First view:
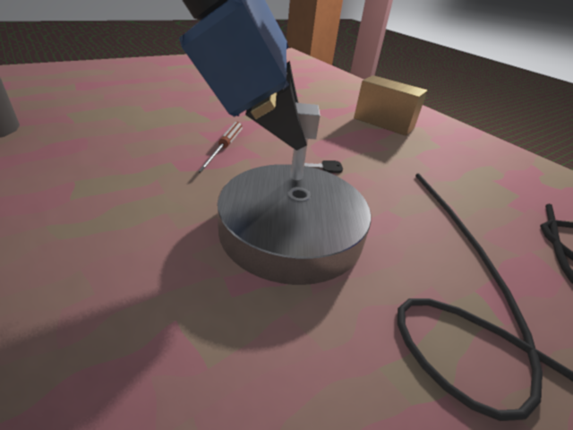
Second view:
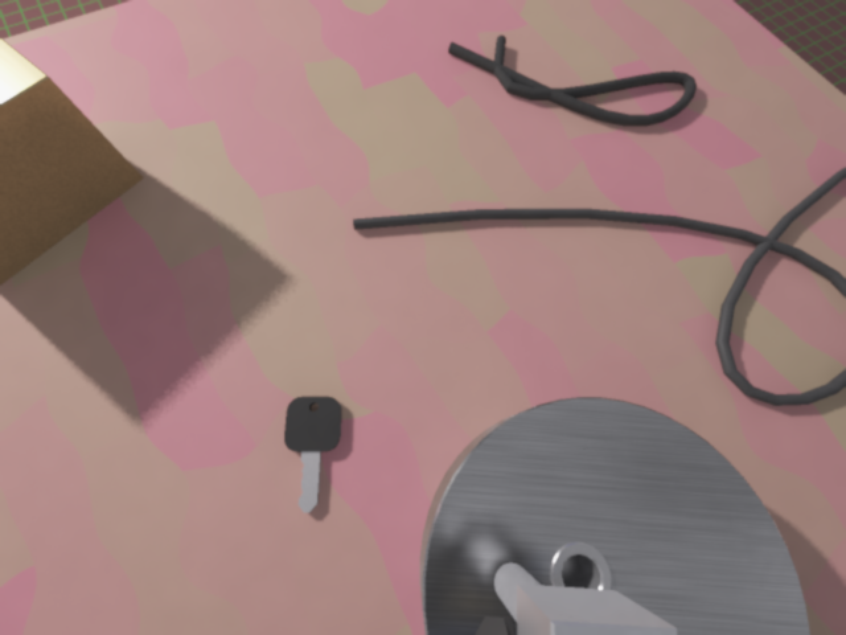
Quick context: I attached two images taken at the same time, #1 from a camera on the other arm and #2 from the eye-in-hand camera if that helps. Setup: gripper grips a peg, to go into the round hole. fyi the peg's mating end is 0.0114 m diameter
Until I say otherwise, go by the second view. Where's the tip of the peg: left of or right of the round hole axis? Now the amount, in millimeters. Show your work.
Tip at (512, 583), round hole at (582, 577)
Gap along the axis ≈ 2.3 mm
Pushed straight in, it lands at (510, 581)
Its miss has a component of 72.1 px left
Scale that way ≈ 3.03 px/mm
Offset = 72.1 / 3.03 = 23.8 mm
So: left, 23.8 mm

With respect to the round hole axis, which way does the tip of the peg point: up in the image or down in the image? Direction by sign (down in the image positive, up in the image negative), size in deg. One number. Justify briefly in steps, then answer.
Tip at (512, 583)
30 mm back along its center line: (545, 621)
If it were straight, that would be at (544, 621)
The difference has a component of 0.2 px up in the image
At about 4.91 px/mm, that's 0.2 / 4.91 = 0.0 mm
Its tail end leans asin(0.0 / 30) = 0° that way
So: 0
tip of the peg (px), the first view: (296, 176)
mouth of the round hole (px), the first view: (299, 193)
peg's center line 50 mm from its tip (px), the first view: (303, 124)
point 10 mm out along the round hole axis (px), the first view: (300, 183)
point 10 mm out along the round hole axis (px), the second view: (596, 586)
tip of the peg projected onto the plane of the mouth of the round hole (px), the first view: (296, 178)
